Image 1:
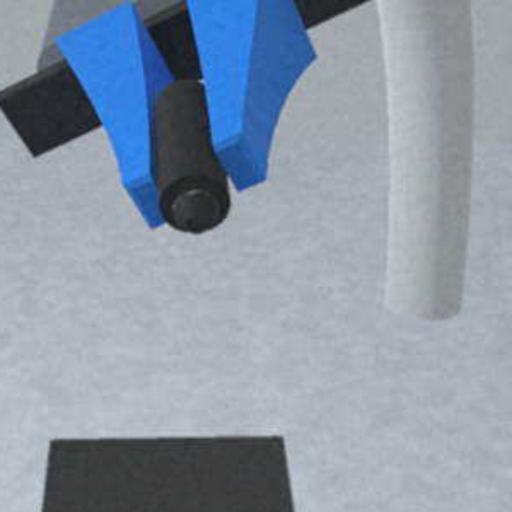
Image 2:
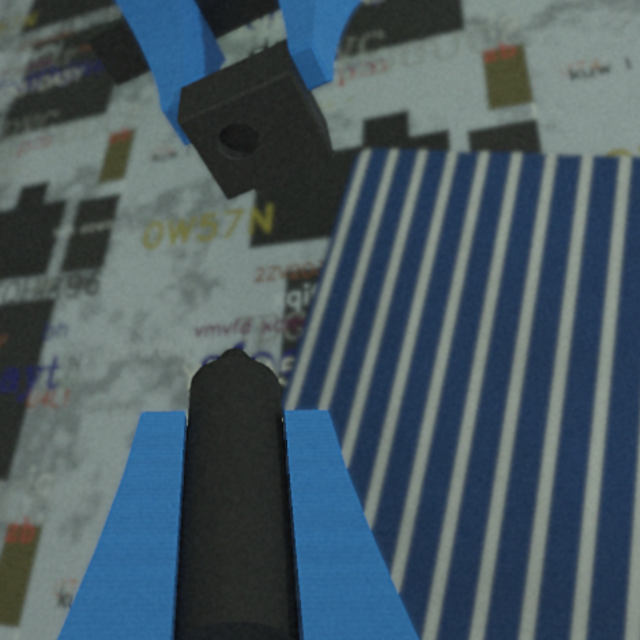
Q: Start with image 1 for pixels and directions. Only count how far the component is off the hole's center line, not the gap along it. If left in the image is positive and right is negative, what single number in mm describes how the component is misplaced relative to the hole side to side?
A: -2.0 mm

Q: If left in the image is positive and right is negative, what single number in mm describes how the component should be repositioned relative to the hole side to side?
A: +2.0 mm

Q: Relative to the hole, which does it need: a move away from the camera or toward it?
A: toward

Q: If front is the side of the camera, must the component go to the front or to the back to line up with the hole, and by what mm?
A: To the front, 1.3 mm.

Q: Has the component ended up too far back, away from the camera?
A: Yes

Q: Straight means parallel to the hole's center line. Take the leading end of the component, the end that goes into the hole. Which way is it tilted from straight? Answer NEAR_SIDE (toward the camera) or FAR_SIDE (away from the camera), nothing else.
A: FAR_SIDE
